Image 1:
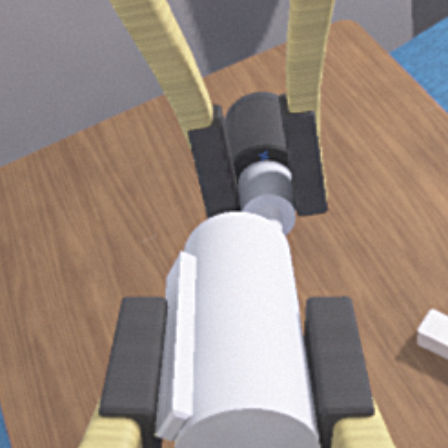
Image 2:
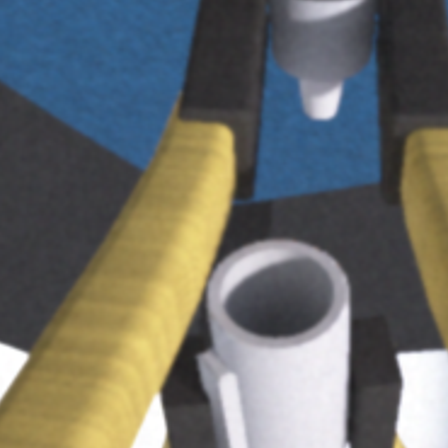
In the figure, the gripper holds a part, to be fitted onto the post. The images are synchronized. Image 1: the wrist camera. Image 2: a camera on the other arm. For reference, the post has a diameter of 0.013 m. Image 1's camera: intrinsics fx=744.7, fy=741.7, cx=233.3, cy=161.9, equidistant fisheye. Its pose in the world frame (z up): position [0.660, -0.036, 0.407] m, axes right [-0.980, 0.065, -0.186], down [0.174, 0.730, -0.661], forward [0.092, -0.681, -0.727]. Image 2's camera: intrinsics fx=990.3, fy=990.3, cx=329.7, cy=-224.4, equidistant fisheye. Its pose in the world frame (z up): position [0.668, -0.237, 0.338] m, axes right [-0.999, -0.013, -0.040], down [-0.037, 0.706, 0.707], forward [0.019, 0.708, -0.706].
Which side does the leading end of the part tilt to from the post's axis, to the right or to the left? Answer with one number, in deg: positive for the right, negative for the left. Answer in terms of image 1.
-1.7
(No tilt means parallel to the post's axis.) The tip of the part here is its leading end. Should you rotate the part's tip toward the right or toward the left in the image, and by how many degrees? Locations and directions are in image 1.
Toward the right, 1.7°
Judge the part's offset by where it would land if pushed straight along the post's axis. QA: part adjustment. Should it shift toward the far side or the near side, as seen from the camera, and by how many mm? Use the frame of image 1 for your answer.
Far side, 12 mm
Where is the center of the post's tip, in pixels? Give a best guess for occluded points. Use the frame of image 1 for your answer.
(270, 242)
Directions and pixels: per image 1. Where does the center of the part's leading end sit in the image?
(236, 256)
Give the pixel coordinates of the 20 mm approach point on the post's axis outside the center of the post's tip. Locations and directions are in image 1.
(274, 302)
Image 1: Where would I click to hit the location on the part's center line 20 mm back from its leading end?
(240, 331)
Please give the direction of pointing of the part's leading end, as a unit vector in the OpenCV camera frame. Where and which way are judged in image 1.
[-0.03, -0.46, 0.89]
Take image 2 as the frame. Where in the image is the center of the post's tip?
(320, 108)
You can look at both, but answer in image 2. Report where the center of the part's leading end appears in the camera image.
(277, 292)
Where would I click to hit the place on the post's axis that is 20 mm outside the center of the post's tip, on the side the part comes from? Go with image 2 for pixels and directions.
(317, 212)
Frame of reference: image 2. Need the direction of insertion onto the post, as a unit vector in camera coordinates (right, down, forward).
[0.03, -0.91, -0.42]
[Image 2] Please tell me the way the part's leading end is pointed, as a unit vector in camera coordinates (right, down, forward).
[0.00, -0.90, -0.43]
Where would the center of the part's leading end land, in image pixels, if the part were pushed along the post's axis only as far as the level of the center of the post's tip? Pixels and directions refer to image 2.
(275, 183)
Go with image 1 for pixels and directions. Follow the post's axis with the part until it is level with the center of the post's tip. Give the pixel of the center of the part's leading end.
(236, 193)
